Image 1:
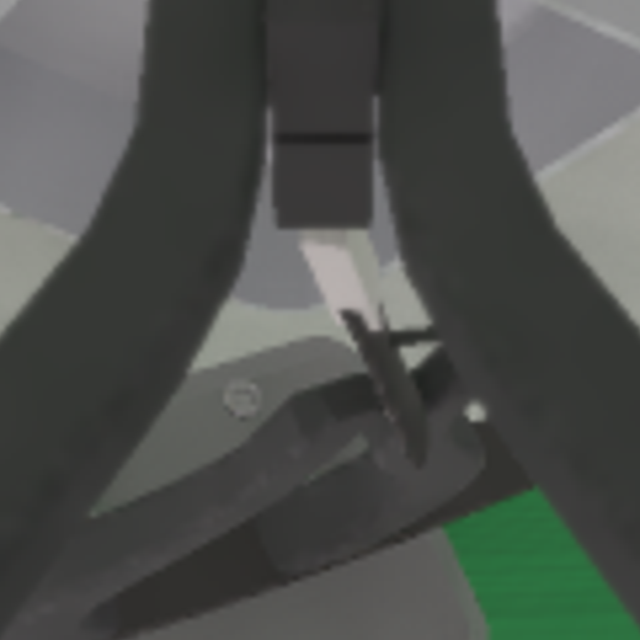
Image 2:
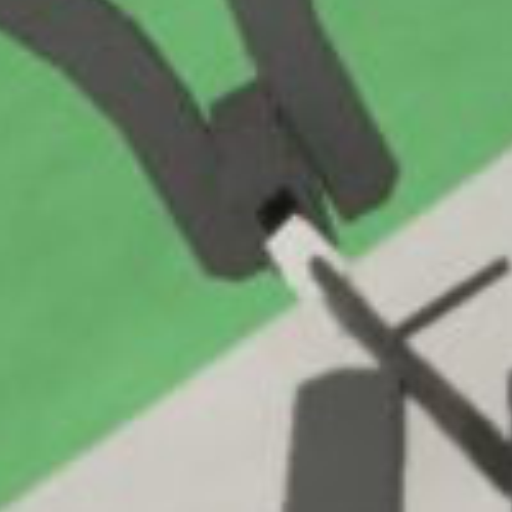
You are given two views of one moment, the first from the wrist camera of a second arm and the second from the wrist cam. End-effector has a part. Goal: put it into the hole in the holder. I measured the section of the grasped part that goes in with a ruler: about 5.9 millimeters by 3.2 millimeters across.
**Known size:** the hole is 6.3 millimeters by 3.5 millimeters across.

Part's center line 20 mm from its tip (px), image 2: [381, 342]
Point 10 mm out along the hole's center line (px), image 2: [301, 274]
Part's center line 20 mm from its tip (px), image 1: [375, 339]
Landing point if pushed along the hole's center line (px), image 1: [322, 172]
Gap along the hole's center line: 0.0057 m
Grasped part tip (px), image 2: [294, 253]
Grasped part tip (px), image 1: [322, 214]
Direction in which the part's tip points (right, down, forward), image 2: [-0.39, -0.21, 0.90]
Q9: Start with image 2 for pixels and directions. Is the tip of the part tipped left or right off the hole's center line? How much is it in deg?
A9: 11° left
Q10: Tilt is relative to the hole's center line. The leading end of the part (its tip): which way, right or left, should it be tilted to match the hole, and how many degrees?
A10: Right, 11°
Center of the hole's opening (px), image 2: [285, 223]
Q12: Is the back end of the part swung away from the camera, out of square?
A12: No
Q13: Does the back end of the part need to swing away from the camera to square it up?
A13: Yes
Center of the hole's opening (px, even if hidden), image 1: [322, 173]
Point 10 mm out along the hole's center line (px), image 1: [322, 247]
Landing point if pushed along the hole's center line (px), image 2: [286, 224]
